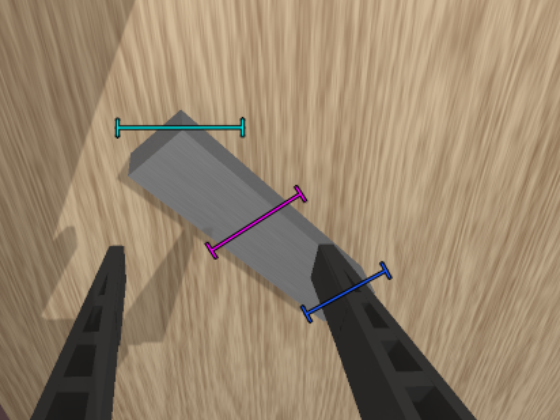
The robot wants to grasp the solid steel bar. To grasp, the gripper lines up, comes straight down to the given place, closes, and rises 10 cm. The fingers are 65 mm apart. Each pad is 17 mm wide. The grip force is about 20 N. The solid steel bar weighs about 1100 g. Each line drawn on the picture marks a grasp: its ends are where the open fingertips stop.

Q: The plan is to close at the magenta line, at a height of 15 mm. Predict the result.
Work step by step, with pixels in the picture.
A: Open fingertips: [211, 250] and [300, 193]
Way in: clear.
The fingers overlap it by 6 mm from their tips.
Width at the pads: 40 mm
Once gripped, the pads press on it head-on.
Weight: about 1100 g
Center of mass: [260, 227], 10 mm horizontally from the middle of where it's gripped
The pads can hold that.
Answer: It's held firmly, and lifts cleanly.
